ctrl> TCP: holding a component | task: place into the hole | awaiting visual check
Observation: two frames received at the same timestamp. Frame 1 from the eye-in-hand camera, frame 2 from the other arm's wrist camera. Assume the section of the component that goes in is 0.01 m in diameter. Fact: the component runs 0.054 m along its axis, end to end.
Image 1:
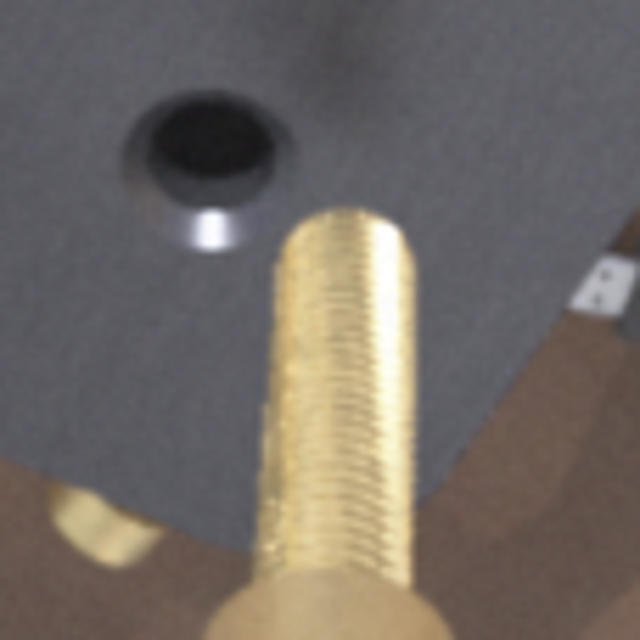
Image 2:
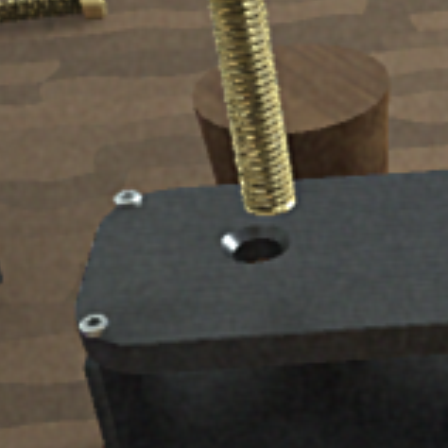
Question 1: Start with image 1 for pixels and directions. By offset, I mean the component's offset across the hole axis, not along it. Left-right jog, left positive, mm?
10.6 mm

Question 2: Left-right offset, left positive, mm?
-10.6 mm

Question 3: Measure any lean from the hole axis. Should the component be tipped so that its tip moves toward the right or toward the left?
Its tip should move toward the left.

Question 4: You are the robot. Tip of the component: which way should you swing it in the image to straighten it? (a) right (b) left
b

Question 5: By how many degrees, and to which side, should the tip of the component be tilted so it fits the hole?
1.6° to the left
